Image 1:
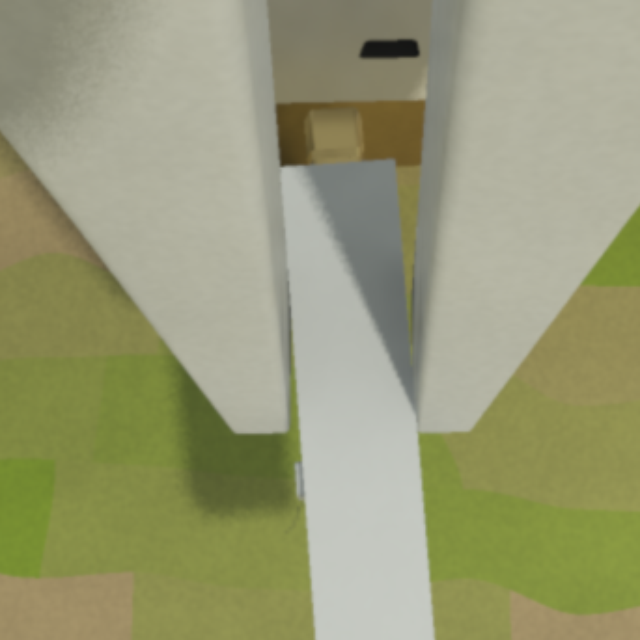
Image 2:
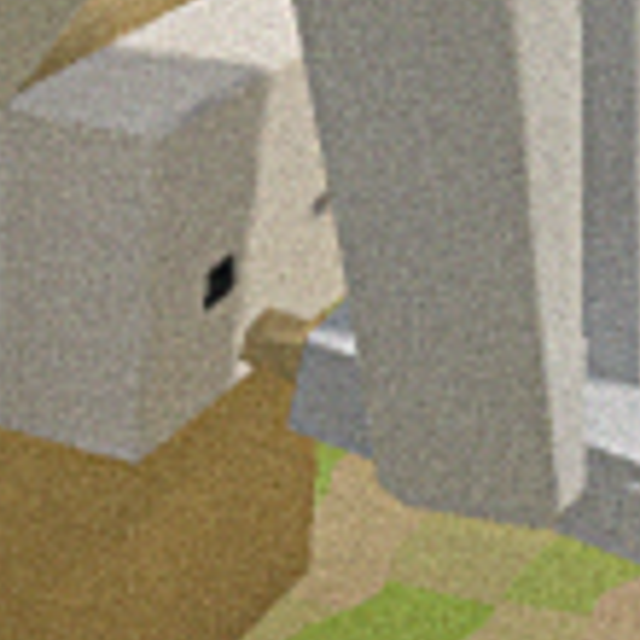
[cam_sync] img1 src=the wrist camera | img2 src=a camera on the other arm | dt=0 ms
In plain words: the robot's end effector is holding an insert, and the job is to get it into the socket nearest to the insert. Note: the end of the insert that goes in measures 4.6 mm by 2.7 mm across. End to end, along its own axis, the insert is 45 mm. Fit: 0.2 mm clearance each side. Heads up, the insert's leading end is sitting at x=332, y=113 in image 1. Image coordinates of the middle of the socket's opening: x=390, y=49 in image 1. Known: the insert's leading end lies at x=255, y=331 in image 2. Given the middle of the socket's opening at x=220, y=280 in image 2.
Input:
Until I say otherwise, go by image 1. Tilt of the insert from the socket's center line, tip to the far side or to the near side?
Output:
near side

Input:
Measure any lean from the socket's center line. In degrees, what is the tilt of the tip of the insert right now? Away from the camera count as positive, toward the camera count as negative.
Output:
-9.1°

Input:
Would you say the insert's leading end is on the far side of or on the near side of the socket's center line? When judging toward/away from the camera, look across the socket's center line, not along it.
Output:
far side

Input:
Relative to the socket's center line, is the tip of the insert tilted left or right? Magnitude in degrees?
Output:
2.3° left

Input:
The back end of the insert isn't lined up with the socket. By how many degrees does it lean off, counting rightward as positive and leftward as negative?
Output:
+2.3°

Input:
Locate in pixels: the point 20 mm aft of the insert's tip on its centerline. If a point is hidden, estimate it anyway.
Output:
x=352, y=360

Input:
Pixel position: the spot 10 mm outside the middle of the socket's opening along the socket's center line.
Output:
x=395, y=164

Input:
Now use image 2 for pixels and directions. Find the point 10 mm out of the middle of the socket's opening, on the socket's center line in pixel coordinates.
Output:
x=351, y=310

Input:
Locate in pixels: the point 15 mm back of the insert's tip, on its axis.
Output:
x=459, y=408

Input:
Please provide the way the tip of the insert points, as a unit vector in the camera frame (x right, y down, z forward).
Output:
[-0.82, -0.31, 0.47]

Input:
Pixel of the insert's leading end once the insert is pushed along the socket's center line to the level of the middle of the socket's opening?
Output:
x=188, y=315

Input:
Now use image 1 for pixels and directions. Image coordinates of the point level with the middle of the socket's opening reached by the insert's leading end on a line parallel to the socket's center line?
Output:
x=330, y=55
